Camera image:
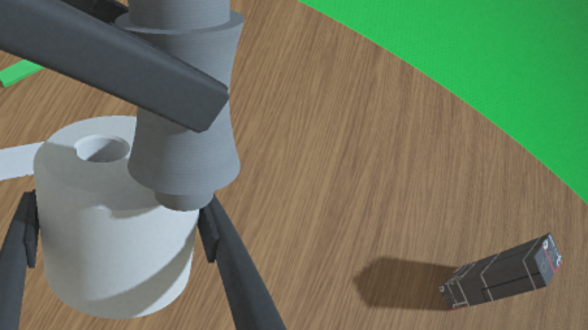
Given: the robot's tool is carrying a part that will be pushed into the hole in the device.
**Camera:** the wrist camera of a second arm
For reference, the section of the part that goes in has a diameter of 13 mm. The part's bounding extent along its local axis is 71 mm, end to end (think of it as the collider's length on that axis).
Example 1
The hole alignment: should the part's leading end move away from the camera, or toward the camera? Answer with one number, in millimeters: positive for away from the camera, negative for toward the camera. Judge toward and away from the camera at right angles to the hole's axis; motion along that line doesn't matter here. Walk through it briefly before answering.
Leading end at (183, 194), hole at (101, 147)
Gap along the axis ≈ 2.4 mm
Pushed straight in, it lands at (182, 203)
Its miss has a component of 52.5 px toward the camera
Scale that way ≈ 2.28 px/mm
Offset = 52.5 / 2.28 = 23.0 mm
So: +23.0
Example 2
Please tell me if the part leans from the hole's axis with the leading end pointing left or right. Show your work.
Leading end at (183, 194)
30 mm back along its center line: (181, 60)
If it were straight, that would be at (194, 62)
The difference has a component of 12.4 px left
At about 5.31 px/mm, that's 12.4 / 5.31 = 2.3 mm
Its back end leans asin(2.3 / 30) = 4° that way, so its leading end points right
So: right
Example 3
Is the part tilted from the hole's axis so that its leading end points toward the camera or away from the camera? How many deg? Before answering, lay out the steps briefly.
If it were straight, the part would be seen about 55° from end-on
It's seen about 56° from end-on
Its back end leans 56 - 55 = 1° away from the camera, so its leading end points toward the camera
So: 1° toward
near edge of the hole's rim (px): (99, 160)
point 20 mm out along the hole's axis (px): (100, 76)
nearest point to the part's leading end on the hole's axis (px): (101, 139)
